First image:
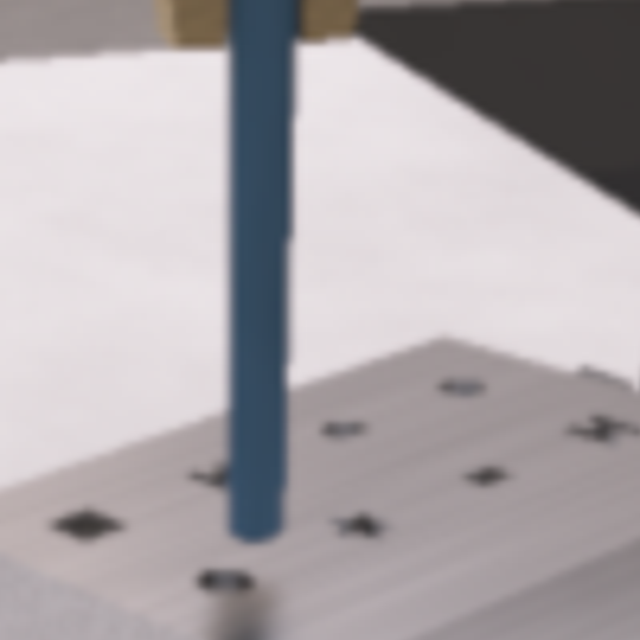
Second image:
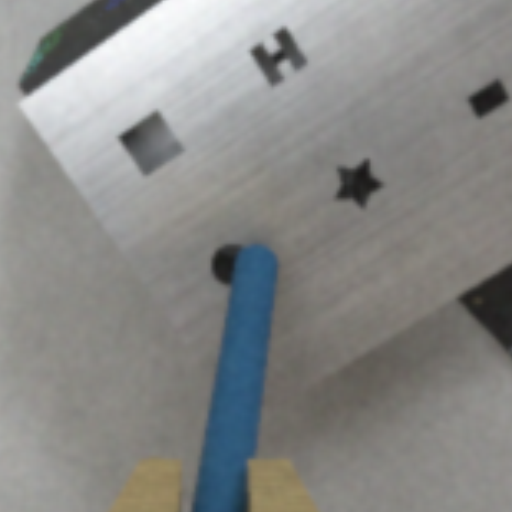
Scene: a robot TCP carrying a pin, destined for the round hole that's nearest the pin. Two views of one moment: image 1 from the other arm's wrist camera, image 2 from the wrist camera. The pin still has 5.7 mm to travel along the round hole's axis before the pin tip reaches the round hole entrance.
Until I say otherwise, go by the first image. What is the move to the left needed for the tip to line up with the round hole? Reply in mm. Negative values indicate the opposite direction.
3
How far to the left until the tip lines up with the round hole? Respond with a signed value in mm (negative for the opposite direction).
3
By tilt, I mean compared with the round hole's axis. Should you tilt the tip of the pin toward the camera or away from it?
toward
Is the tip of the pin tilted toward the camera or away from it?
away
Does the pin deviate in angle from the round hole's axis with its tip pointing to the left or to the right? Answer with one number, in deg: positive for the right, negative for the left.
2
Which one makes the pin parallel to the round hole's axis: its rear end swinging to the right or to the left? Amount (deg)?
2° right
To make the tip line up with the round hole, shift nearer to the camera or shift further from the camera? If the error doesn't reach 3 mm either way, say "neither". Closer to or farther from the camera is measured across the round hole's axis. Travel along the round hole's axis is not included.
neither
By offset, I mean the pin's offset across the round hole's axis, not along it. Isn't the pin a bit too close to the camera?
No
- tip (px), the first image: [255, 525]
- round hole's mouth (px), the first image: [224, 581]
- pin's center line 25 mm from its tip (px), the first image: [258, 332]
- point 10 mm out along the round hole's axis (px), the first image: [228, 495]
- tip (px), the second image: [256, 264]
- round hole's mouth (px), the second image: [232, 265]
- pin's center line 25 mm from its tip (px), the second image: [243, 353]
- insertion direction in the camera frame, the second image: [0.00, -0.34, 0.94]
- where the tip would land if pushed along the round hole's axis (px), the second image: [255, 255]
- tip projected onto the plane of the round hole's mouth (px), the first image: [253, 573]
